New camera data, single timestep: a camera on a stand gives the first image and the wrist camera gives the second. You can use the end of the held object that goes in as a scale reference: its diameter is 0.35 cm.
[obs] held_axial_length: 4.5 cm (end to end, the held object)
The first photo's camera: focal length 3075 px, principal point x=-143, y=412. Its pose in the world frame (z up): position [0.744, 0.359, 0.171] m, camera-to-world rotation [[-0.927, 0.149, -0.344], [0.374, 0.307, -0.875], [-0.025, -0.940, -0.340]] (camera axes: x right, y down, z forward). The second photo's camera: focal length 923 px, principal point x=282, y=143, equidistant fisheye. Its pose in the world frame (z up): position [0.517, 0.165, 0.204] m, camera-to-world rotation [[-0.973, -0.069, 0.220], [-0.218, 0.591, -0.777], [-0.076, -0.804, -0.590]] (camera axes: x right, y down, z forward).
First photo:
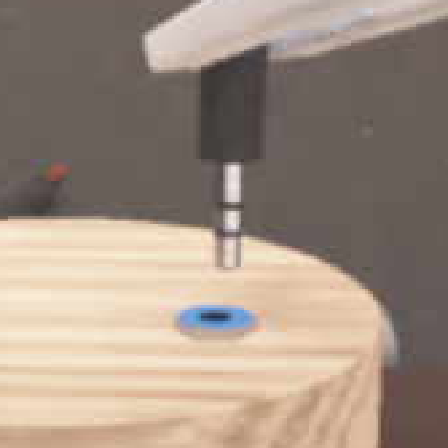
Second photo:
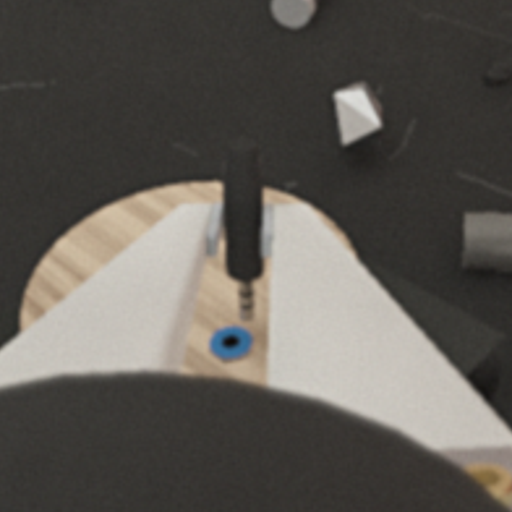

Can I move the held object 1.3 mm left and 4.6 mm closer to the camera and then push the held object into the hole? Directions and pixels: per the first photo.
Not yet. Tilt the held object's rear end 5.6 degrees closer to the camera, pivoting on its bottom. Then make that move, and push it straight in.
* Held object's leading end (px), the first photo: x=226, y=268
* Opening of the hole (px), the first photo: x=215, y=317
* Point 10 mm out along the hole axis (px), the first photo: x=216, y=239
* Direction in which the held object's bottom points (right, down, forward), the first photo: [0.00, 0.97, 0.25]
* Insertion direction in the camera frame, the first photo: [0.02, 0.94, 0.34]
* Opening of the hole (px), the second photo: x=230, y=341
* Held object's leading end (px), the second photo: x=247, y=317
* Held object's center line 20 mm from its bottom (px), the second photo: x=244, y=247
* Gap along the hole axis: 4.8 mm
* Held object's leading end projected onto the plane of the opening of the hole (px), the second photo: x=249, y=332
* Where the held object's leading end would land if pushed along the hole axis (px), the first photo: x=226, y=305
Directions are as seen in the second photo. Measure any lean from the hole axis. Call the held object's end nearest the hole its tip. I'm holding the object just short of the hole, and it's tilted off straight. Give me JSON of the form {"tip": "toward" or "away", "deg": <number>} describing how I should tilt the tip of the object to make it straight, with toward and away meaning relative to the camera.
{"tip": "away", "deg": 3.0}
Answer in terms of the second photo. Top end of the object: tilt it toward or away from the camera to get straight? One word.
toward
